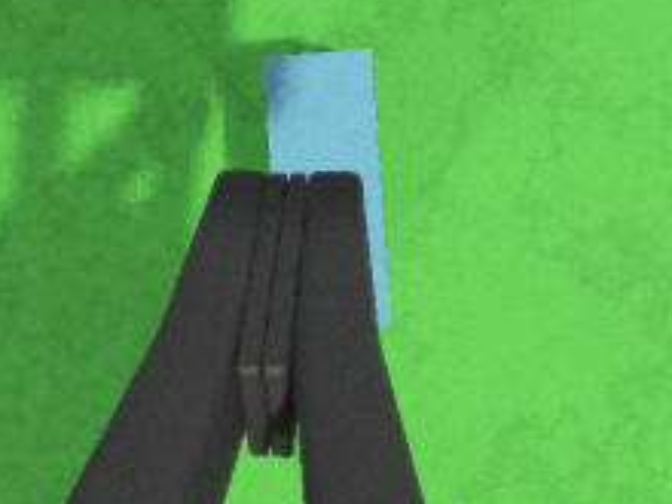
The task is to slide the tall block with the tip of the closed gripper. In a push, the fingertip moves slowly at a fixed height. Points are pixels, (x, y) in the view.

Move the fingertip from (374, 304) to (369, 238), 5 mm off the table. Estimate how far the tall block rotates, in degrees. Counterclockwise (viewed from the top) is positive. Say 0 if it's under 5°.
0
